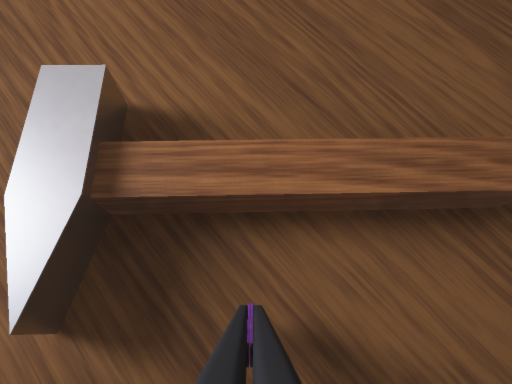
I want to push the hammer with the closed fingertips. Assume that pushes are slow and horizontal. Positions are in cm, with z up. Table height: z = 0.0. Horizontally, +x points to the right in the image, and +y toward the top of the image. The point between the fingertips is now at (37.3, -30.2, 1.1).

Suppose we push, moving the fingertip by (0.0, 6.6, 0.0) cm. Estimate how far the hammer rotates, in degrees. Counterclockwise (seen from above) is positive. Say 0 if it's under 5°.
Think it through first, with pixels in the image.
The push goes from (250, 314) to (251, 153).
In the image, it goes mostly up.
The center of mass is at (95, 169). Projected to the push's height, it's at (98, 172).
The push's line passes right of the center of mass.
Pushing up, right of the center of mass, turns it counterclockwise.
Answer: 19

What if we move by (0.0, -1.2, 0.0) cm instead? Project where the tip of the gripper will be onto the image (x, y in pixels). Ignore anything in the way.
(250, 349)
